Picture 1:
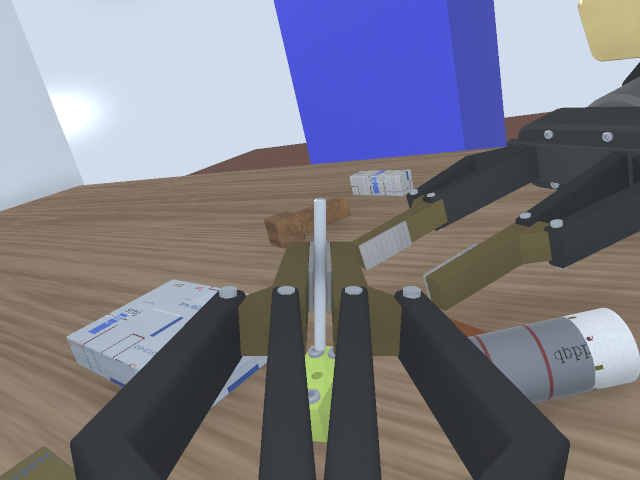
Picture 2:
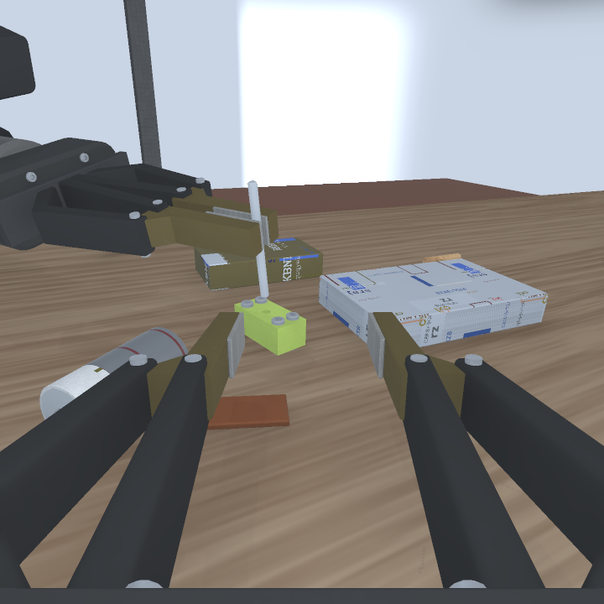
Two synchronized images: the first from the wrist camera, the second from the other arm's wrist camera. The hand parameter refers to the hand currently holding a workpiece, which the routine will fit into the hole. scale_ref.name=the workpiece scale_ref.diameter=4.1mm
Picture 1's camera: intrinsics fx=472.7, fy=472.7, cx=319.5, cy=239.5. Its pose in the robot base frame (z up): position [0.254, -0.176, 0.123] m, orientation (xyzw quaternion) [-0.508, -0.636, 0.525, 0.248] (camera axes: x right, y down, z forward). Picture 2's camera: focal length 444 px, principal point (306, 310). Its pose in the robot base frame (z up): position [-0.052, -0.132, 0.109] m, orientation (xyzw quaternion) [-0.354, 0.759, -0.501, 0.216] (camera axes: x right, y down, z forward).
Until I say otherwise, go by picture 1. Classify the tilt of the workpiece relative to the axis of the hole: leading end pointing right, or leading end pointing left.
Left

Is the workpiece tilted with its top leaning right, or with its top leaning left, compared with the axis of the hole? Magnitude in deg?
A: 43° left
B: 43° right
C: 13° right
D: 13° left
C

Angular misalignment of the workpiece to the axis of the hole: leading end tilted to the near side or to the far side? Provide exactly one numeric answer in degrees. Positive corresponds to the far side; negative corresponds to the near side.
0

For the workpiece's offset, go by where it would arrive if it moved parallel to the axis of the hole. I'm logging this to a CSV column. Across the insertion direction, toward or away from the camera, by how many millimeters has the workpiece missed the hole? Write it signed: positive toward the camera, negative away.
-1.0

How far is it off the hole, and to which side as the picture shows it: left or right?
3.7 mm to the right

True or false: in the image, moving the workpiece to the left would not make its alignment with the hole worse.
True
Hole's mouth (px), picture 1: (317, 375)
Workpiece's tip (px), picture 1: (320, 349)
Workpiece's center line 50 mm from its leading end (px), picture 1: (320, 223)
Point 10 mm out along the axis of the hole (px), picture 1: (311, 353)
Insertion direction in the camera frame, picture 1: [0.22, 0.92, 0.32]
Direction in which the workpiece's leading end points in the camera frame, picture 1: [0.00, 0.96, 0.29]
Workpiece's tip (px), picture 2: (264, 296)
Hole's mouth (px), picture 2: (266, 311)
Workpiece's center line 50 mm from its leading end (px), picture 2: (254, 201)
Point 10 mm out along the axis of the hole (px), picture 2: (266, 293)
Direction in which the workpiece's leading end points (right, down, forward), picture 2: [0.04, 0.81, 0.59]
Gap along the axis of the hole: 10.2 mm
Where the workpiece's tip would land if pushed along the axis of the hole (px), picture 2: (265, 314)
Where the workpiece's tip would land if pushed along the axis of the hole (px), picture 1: (325, 371)
